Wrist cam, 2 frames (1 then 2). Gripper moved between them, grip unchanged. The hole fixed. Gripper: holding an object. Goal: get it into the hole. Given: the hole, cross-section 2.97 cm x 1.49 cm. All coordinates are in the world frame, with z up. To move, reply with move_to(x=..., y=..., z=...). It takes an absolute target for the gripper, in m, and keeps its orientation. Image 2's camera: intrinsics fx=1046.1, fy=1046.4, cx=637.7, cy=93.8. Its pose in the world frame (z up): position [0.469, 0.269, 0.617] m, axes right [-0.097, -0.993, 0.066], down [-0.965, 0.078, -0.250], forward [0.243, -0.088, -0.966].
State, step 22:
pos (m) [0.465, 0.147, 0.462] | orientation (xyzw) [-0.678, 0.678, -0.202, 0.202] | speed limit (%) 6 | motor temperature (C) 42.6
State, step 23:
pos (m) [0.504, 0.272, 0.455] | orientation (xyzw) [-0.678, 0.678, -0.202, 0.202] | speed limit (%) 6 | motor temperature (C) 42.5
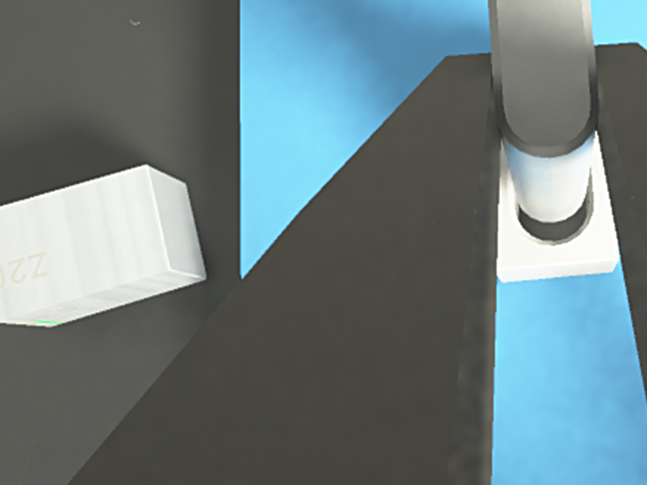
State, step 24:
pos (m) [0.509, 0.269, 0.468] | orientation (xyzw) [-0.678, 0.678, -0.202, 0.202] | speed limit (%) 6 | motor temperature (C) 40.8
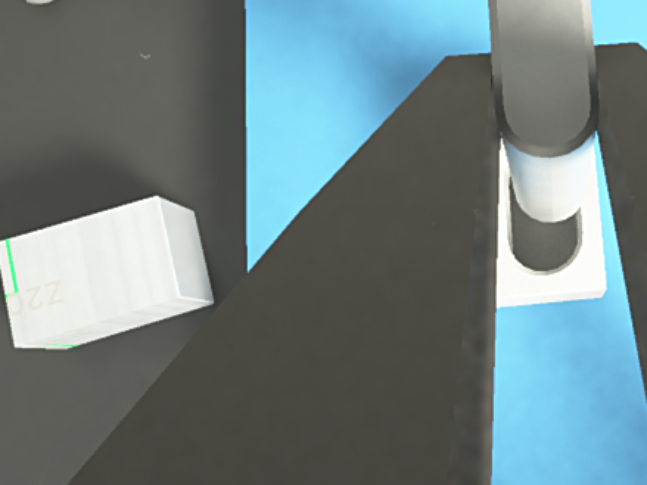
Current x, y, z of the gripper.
[0.509, 0.269, 0.468]

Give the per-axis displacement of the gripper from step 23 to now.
[0.005, -0.003, 0.013]

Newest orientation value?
[-0.678, 0.678, -0.202, 0.202]
